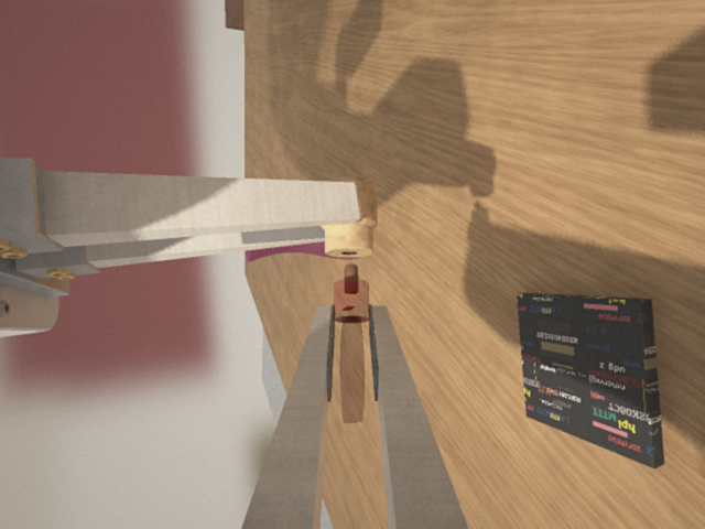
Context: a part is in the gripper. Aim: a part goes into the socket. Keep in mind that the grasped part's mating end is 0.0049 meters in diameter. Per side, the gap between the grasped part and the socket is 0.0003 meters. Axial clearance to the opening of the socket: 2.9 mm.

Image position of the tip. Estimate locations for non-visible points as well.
(351, 265)
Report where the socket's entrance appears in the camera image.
(349, 253)
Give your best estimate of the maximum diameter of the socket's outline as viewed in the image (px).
17 px
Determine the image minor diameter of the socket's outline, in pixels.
3 px
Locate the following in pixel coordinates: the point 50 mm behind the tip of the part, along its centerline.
(352, 417)
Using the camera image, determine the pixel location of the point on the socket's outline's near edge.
(349, 251)
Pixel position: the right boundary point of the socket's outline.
(357, 253)
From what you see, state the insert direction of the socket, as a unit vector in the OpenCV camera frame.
[-0.01, -0.99, 0.17]
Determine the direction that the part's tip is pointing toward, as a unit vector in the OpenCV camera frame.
[-0.01, -0.94, 0.35]
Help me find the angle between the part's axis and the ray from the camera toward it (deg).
69.9°
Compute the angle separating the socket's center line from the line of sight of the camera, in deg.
78.6°
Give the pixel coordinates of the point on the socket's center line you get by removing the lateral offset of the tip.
(349, 261)
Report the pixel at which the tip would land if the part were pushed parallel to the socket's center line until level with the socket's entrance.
(351, 257)
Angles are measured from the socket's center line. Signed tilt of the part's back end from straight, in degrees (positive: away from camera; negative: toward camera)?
-10.6°
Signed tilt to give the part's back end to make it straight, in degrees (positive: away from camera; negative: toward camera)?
+10.6°
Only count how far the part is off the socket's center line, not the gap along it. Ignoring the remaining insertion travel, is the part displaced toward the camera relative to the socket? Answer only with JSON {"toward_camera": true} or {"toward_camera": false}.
{"toward_camera": false}
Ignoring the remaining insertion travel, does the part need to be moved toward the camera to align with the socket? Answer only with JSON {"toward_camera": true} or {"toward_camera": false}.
{"toward_camera": true}
